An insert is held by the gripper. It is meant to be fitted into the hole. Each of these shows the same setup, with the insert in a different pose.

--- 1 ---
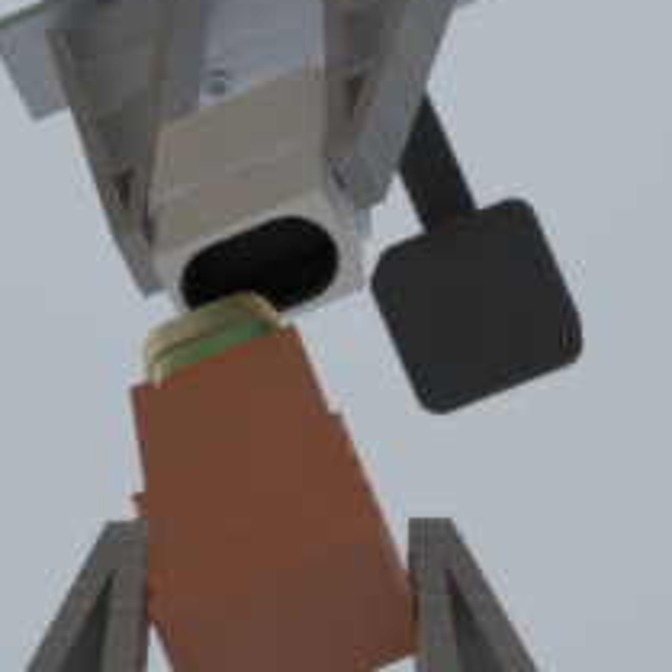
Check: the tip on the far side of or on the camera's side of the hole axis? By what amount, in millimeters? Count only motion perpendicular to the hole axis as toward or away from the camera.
Far side, 3 mm
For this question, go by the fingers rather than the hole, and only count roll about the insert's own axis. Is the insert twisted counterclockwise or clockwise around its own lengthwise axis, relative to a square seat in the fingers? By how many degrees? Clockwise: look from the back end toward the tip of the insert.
Counterclockwise, 19.5°
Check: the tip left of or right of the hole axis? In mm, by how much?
Left, 6 mm
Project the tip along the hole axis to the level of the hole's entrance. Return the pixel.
(212, 292)
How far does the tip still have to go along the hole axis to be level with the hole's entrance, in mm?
11 mm

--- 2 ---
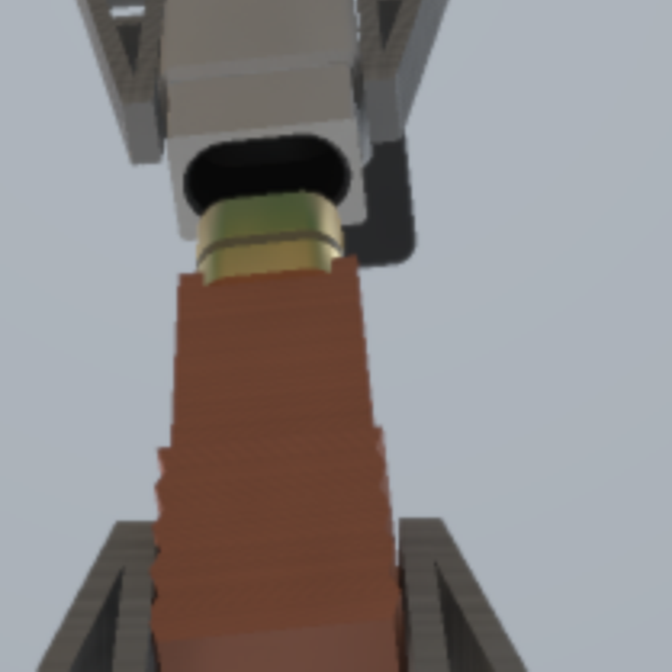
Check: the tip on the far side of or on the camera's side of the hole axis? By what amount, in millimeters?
0 mm
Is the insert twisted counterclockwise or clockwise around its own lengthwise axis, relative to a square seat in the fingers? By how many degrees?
Counterclockwise, 5.7°
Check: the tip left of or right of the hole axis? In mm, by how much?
0 mm
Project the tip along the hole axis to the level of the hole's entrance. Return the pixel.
(267, 179)
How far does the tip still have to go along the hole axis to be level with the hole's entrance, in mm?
10 mm

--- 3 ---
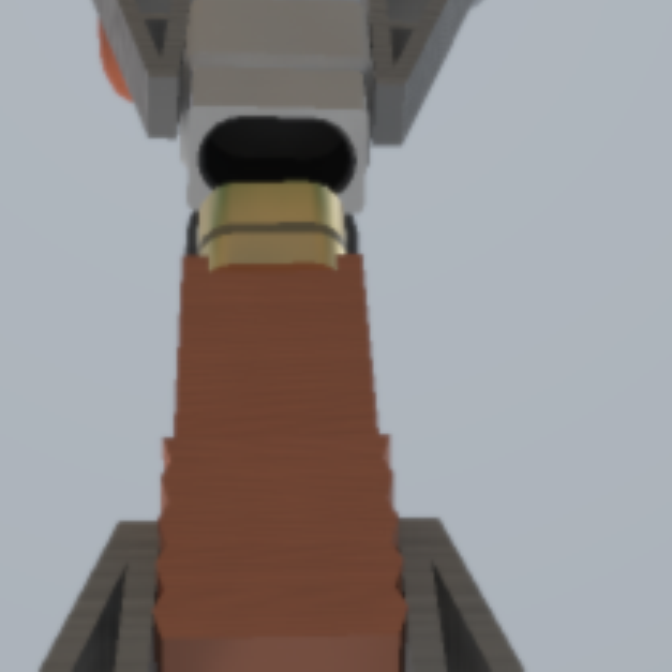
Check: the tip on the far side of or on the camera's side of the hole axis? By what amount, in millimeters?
Camera's side, 5 mm
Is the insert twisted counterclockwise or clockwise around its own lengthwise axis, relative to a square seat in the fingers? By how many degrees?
0.0°
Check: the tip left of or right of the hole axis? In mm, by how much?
Left, 1 mm
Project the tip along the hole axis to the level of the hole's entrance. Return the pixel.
(270, 125)
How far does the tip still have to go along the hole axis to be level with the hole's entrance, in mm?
25 mm

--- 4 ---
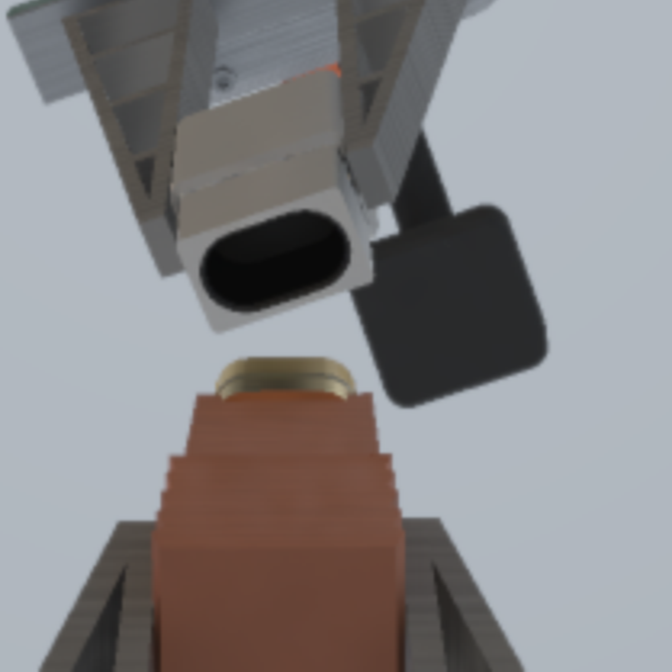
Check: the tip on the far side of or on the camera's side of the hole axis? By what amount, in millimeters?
Far side, 3 mm
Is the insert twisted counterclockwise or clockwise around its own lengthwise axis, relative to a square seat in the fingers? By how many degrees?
Clockwise, 0.1°
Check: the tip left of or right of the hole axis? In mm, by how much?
Right, 1 mm
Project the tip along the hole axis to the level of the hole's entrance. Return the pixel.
(283, 280)
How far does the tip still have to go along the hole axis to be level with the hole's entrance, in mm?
27 mm
